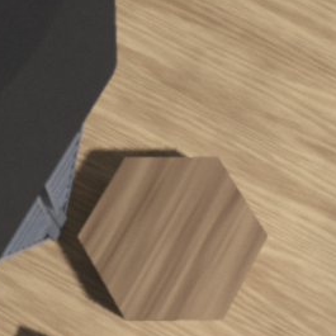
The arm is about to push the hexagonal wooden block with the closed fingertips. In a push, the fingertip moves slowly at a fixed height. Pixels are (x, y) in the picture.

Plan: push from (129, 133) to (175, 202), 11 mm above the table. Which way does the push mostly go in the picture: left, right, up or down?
down

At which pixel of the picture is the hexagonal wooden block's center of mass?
(170, 240)

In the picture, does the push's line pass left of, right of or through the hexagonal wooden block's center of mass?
Right of it

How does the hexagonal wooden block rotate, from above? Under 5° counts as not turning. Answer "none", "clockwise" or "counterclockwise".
clockwise
